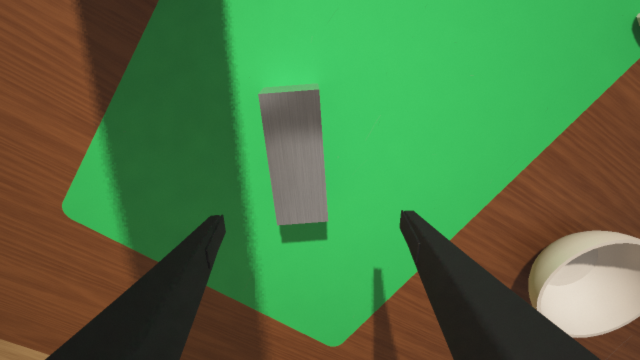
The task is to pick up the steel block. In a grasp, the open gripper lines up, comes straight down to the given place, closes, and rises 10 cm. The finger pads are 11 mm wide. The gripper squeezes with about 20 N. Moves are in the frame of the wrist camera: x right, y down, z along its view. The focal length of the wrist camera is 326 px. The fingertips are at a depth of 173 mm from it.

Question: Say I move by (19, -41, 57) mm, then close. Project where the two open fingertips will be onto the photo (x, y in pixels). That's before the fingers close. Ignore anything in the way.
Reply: (276, 154) and (407, 151)

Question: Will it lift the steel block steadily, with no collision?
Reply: No
